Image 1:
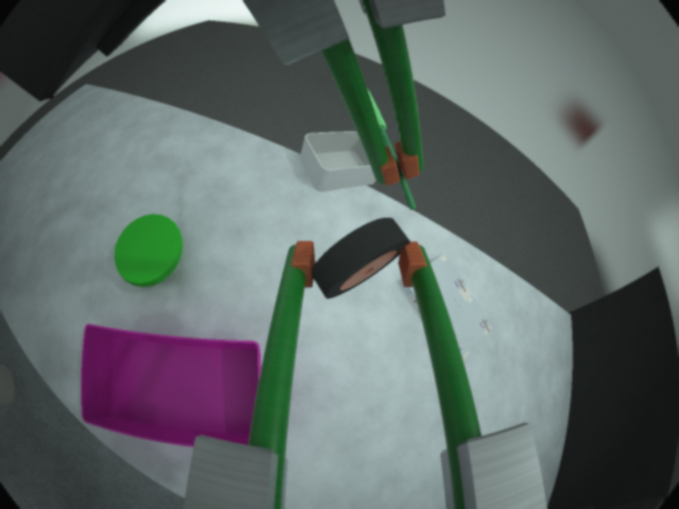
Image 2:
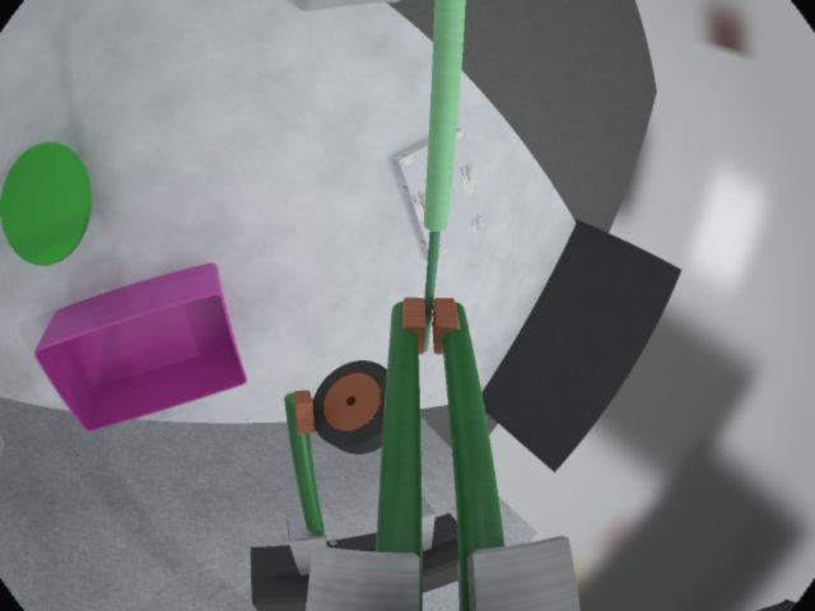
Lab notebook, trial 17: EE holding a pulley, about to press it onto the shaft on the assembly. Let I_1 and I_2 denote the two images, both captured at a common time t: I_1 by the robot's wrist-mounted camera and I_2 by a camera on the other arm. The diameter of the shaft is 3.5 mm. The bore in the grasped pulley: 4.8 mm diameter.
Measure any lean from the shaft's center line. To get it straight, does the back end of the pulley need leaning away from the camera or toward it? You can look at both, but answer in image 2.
Toward the camera
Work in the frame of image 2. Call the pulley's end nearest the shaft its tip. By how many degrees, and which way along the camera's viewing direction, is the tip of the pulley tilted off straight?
5° toward the camera
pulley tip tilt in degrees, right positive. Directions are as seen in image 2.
-20
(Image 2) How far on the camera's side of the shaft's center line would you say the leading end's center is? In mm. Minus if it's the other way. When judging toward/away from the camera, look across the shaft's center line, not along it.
+14.3
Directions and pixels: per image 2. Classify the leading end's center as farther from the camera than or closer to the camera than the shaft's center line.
closer
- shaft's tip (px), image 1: (413, 209)
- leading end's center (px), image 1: (353, 248)
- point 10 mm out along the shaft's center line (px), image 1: (419, 226)
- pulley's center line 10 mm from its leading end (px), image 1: (366, 266)
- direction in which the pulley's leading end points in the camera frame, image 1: [-0.53, -0.80, 0.27]
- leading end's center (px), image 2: (350, 400)
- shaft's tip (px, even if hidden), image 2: (424, 349)
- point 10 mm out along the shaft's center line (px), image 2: (422, 363)
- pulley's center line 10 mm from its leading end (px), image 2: (360, 409)
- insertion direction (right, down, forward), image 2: [0.03, -0.75, -0.66]
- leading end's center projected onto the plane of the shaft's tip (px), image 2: (346, 379)
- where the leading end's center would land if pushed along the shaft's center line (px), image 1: (345, 214)
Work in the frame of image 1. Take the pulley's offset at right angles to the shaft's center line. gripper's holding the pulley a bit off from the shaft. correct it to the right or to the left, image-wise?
to the right
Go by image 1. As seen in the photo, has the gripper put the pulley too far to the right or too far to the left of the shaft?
It has put it too far to the left.
